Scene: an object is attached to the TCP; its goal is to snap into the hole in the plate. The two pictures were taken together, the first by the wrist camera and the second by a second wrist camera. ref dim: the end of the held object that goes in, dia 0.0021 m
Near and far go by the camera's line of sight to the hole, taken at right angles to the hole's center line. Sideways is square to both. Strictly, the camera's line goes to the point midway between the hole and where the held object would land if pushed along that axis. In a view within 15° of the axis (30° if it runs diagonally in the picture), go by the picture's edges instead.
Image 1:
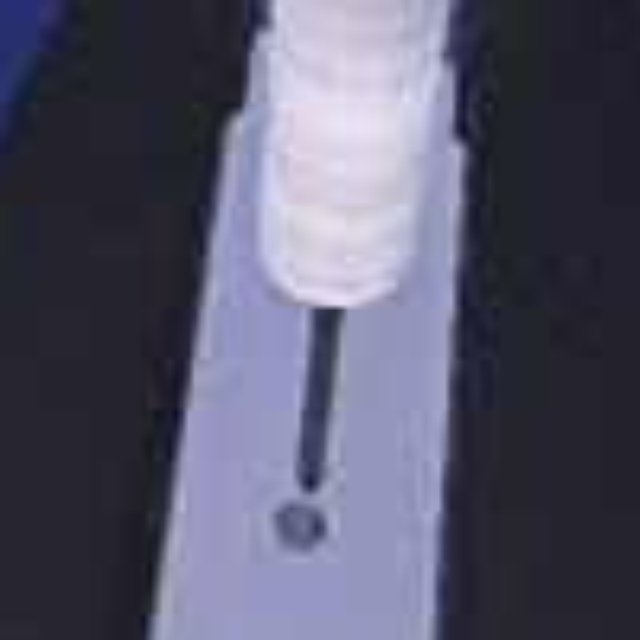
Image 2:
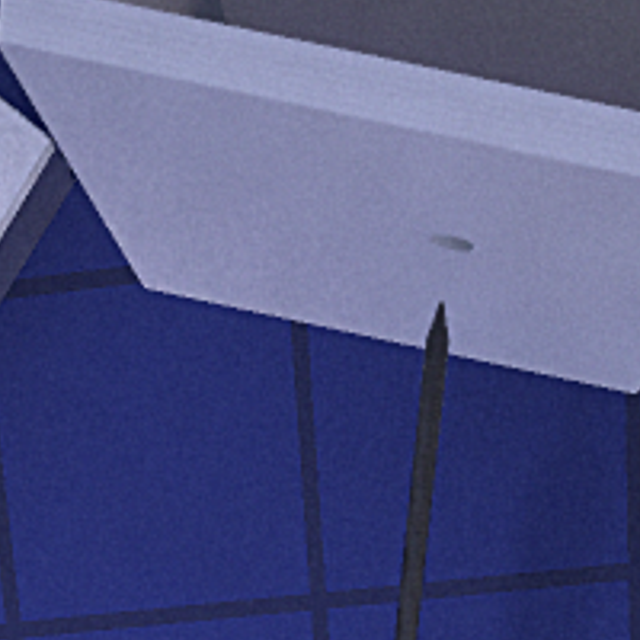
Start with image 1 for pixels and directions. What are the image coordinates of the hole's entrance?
x=300, y=525
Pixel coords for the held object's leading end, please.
x=308, y=494
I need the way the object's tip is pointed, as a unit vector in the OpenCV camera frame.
[-0.01, 0.62, 0.79]
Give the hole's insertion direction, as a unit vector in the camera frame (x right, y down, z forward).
[-0.14, 0.60, 0.79]
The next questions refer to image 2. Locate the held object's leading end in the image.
x=441, y=301
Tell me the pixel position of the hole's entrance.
x=452, y=243
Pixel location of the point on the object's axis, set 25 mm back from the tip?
x=410, y=595
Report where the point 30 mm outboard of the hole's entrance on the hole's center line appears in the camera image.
x=373, y=593
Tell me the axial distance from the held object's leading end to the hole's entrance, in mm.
4.6 mm
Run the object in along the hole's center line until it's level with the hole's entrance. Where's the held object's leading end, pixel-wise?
x=454, y=245
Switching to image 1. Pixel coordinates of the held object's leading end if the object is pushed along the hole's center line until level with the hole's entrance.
x=297, y=519
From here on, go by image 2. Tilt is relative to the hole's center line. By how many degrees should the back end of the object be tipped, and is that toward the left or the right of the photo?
7.2°, toward the left.
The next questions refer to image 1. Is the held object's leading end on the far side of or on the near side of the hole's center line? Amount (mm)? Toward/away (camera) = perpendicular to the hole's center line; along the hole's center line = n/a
far side, 0.4 mm
